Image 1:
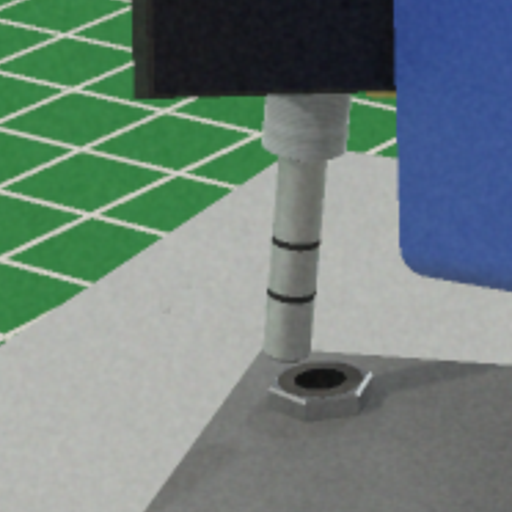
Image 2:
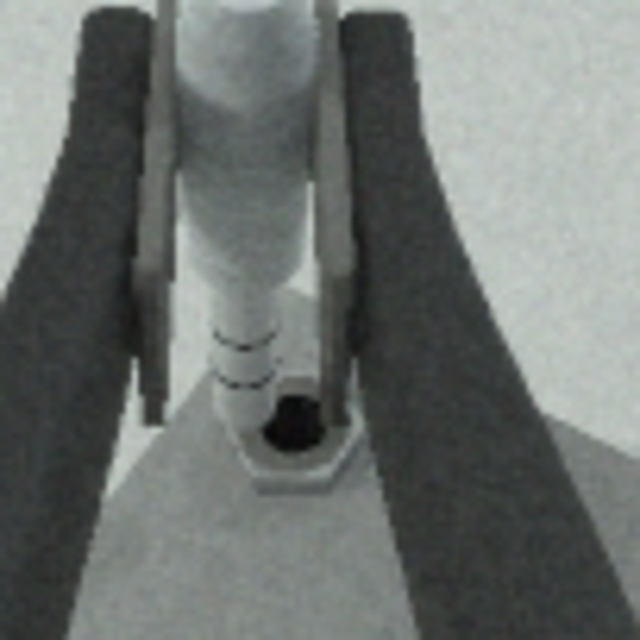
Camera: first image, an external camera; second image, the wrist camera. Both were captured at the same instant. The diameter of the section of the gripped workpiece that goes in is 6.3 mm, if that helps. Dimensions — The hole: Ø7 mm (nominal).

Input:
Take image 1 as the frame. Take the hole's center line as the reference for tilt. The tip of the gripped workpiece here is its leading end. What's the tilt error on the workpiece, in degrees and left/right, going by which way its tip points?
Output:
8° left
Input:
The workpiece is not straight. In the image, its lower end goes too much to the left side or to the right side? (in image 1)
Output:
left
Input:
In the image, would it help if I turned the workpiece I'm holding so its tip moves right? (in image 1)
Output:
Yes
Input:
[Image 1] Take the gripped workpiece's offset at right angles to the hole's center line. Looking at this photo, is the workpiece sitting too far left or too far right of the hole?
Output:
It's sitting too far left.
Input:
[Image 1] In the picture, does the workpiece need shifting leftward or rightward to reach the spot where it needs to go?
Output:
It needs shifting rightward.
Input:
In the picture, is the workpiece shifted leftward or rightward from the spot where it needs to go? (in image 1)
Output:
It's shifted leftward.
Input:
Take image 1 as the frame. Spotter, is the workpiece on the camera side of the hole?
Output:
Yes
